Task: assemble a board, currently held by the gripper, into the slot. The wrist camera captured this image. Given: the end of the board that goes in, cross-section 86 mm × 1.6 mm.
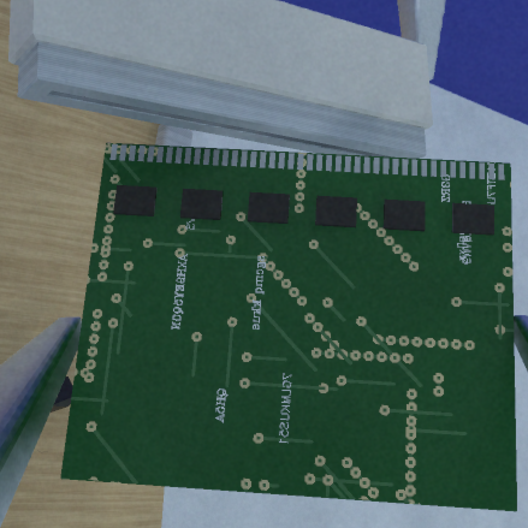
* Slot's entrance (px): [246, 131]
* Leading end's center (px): [305, 153]
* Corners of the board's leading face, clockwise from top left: [115, 142], [500, 162], [499, 165], [116, 145]
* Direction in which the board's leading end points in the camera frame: [0.07, -0.95, 0.30]
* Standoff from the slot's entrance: 5.2 mm
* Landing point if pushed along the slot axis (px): [304, 130]
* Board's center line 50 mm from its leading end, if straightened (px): [317, 392]

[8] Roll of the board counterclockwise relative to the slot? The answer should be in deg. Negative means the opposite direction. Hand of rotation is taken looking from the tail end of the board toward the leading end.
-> 36.0

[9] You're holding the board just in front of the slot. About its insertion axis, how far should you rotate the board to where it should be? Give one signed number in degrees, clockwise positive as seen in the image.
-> +36.0°

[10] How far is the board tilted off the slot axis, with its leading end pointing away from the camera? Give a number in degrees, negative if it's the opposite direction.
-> 4.8

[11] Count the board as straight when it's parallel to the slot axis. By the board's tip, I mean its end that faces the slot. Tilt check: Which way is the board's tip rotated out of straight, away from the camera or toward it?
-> The tip is rotated 4.8° away from the camera.

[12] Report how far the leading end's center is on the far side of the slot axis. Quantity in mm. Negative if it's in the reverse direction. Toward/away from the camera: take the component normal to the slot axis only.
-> 1.4

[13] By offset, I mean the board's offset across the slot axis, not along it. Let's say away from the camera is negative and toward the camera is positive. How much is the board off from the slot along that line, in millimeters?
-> -1.4 mm

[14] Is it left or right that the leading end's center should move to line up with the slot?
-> Left

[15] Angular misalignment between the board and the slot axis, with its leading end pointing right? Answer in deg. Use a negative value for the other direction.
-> 5.8

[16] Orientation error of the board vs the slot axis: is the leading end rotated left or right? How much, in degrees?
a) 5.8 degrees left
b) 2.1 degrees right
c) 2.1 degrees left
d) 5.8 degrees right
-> d
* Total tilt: 7.5 degrees
